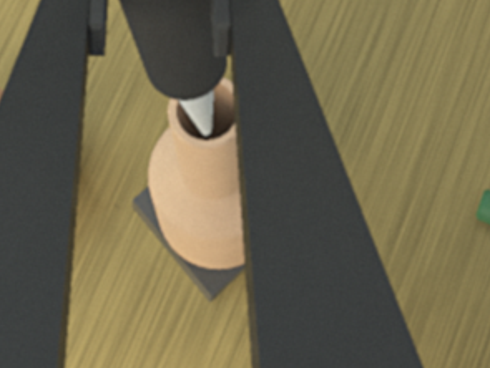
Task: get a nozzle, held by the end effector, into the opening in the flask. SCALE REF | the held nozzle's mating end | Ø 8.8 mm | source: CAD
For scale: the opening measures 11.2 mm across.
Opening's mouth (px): [206, 110]
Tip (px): [206, 130]
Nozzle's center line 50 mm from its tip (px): [174, 20]
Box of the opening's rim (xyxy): [176, 81, 237, 140]
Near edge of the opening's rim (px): [210, 140]
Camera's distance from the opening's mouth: 22.7 cm
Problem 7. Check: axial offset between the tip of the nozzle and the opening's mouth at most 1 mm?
No
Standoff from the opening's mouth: 3.4 mm
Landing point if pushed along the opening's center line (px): [207, 136]
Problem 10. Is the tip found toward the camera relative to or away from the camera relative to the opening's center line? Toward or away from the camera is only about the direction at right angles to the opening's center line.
Toward
